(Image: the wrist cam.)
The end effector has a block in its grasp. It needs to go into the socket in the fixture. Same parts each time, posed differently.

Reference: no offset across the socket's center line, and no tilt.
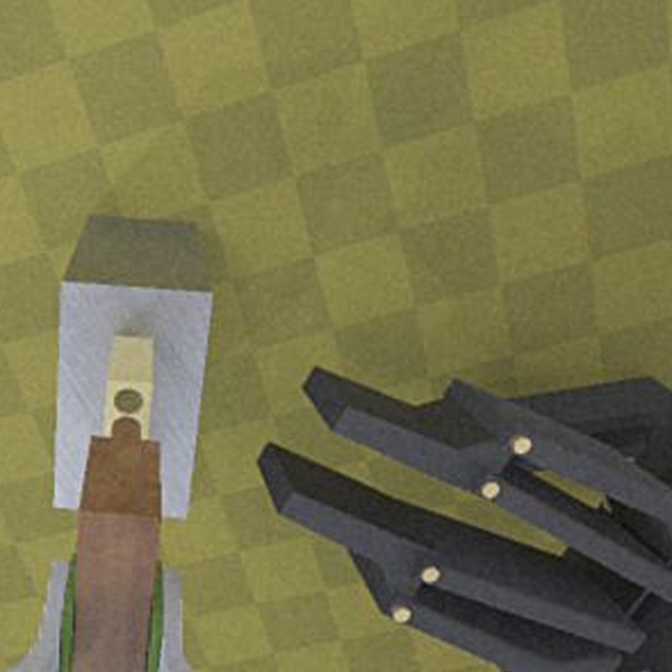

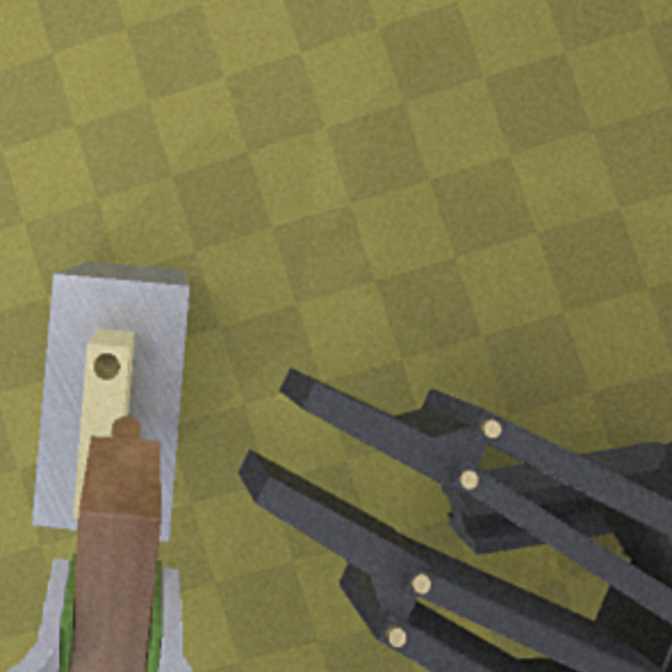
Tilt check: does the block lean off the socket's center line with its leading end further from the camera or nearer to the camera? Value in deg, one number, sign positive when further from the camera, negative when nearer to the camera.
-17
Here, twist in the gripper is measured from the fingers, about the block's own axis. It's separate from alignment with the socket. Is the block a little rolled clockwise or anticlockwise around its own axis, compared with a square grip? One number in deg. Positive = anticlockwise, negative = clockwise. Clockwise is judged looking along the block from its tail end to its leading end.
0
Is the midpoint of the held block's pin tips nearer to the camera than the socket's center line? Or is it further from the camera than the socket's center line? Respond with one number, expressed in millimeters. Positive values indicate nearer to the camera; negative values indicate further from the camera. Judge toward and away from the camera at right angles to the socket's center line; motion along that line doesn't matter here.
-6.7
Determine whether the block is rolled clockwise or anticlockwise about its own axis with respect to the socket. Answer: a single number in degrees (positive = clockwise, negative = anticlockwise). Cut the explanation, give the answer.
0
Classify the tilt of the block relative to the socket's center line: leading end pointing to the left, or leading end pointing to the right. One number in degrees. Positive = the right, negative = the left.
-6
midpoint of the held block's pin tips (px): [121, 489]
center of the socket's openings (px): [101, 432]

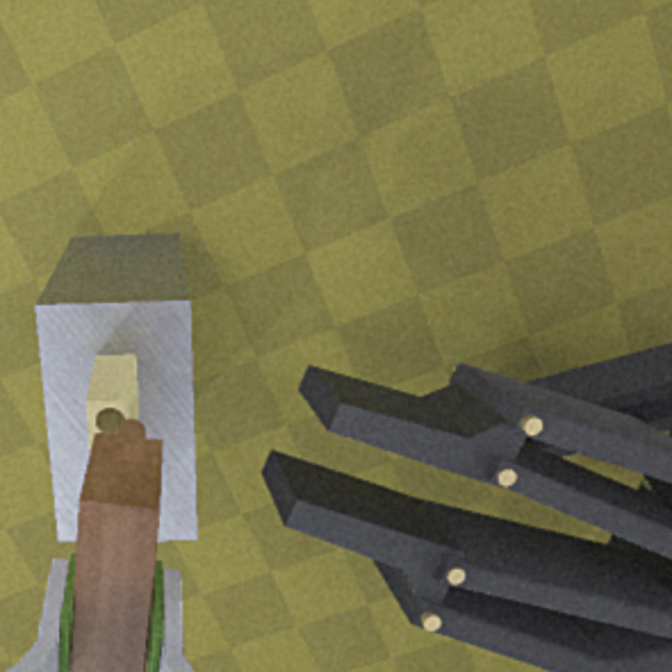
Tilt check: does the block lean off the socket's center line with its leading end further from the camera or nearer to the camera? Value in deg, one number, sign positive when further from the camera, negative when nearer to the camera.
+1
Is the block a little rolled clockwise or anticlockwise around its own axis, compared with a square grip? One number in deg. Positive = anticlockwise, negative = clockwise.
0
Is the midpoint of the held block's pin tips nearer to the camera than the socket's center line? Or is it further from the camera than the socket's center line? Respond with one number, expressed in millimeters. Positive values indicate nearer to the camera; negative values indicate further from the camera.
+0.3
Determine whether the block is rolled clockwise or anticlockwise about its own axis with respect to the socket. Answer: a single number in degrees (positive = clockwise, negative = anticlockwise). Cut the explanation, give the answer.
+7
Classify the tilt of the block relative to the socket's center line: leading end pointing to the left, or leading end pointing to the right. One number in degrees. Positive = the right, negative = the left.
+2
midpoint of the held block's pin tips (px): [126, 494]
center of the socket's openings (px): [114, 484]
